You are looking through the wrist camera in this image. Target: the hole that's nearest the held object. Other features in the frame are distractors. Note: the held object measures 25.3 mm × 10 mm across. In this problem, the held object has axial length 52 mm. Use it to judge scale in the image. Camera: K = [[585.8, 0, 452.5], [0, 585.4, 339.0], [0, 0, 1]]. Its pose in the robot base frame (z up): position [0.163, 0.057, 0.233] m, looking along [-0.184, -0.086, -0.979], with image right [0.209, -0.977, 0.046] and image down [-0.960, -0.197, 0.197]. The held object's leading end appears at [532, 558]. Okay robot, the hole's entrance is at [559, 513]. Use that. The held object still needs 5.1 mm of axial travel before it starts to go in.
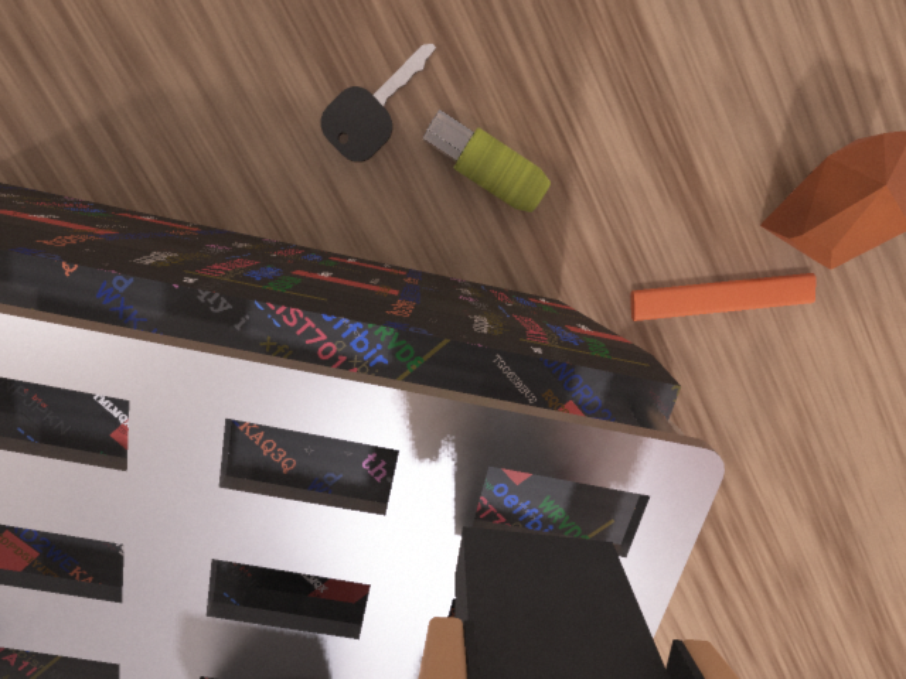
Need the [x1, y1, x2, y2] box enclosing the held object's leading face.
[454, 525, 612, 589]
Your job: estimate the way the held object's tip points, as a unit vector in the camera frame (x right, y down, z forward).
[-0.02, -0.33, 0.94]
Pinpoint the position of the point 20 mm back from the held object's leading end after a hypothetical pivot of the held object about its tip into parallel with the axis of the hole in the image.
[553, 659]
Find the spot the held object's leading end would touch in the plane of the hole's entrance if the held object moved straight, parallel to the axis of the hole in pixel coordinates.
[528, 538]
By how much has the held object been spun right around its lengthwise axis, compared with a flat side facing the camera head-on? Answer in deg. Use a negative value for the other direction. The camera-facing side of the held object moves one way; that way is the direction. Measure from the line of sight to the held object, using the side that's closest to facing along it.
21
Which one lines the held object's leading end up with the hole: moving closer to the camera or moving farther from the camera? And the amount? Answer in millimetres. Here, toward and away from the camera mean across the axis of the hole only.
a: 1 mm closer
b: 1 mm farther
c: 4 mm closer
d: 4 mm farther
c
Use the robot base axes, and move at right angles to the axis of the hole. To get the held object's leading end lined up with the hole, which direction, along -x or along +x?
+x
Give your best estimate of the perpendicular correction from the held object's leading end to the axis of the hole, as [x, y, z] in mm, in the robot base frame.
[6.1, -4.0, 0.9]
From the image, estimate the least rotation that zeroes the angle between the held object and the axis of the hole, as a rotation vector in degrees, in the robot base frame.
[0, 0, 0]
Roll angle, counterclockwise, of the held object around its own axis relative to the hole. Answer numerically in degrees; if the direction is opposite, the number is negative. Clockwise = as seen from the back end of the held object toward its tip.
4
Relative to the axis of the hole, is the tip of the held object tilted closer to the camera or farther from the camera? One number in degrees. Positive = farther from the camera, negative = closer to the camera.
0
